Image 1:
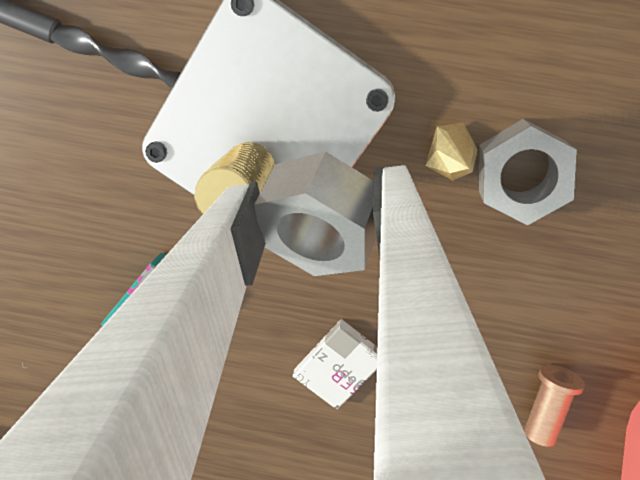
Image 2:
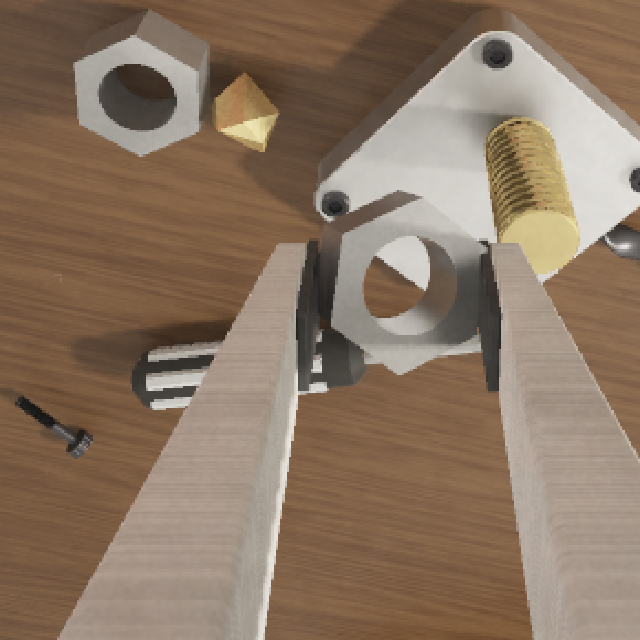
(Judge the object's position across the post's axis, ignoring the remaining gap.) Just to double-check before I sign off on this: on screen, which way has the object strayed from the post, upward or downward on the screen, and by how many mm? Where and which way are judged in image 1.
Upward, 4 mm
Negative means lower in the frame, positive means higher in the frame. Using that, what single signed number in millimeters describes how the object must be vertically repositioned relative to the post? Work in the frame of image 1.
-4 mm
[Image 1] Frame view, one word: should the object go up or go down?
down
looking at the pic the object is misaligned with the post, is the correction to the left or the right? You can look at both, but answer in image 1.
to the left
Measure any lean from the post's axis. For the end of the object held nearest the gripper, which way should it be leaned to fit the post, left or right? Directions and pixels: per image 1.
right
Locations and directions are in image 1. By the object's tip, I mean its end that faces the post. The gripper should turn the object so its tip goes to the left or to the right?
So the tip goes to the left.
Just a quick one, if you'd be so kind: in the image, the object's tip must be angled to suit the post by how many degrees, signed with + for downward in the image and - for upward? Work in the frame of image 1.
+30°
